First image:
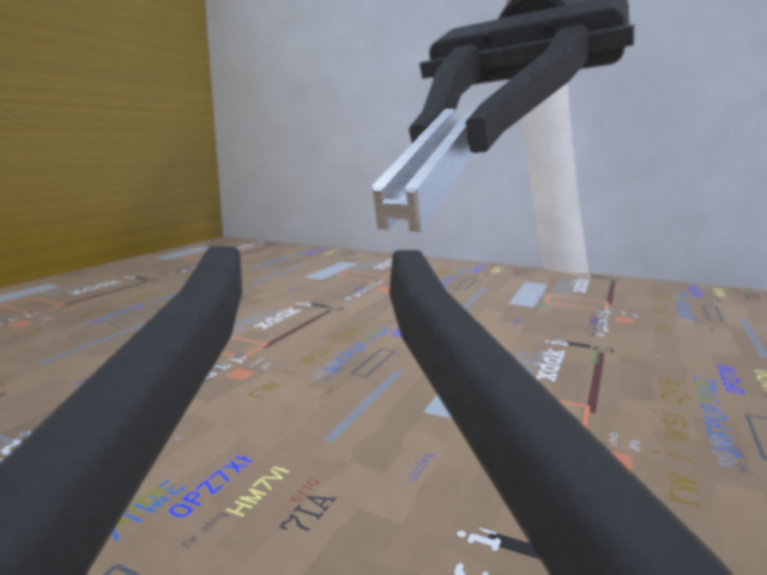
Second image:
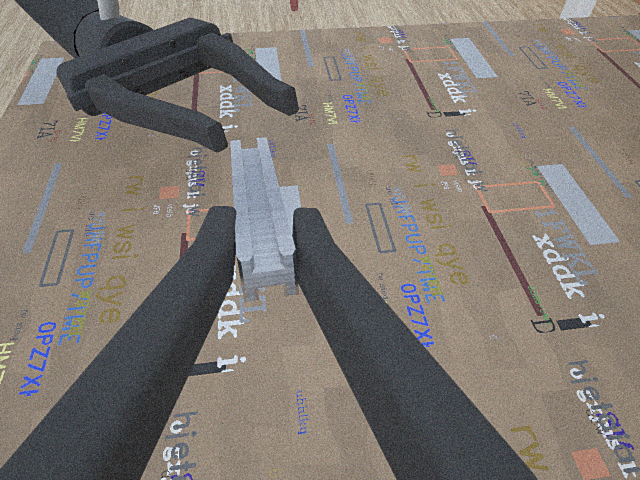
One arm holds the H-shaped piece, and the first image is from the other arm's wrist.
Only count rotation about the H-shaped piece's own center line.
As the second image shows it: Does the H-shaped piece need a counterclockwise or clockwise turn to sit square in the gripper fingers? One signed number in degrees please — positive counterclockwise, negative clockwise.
-7
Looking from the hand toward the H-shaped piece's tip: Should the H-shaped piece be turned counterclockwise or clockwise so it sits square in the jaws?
Clockwise
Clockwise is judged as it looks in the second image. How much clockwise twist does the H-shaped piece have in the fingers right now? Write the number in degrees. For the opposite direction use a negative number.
-7
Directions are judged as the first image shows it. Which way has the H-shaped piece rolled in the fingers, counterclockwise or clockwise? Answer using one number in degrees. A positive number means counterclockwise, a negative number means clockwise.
-7
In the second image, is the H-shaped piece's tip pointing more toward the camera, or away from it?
Away
